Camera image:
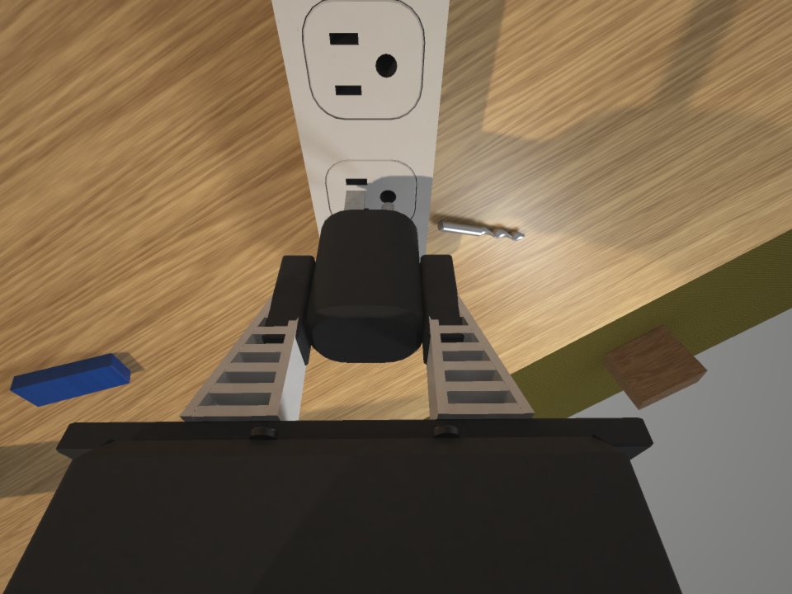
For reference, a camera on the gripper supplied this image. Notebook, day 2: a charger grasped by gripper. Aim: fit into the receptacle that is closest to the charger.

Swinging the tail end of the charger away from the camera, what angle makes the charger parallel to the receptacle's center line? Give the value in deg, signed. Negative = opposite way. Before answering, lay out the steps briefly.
If it were straight, the charger would be seen about 38° from end-on
It's seen about 38° from end-on
Its tail end leans 38 - 38 = 0°
Final answer: 0
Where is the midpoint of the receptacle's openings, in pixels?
(371, 197)
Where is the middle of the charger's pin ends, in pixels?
(371, 206)
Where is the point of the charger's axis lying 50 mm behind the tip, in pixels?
(366, 322)
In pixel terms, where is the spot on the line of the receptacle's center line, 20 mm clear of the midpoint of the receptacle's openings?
(370, 234)
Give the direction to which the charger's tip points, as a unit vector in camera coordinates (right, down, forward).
[-0.01, -0.78, 0.63]
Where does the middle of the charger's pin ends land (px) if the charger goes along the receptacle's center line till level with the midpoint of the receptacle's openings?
(372, 197)
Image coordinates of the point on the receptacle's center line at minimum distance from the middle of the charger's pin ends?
(371, 206)
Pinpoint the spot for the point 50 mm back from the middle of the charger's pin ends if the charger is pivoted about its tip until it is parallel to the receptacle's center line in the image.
(366, 322)
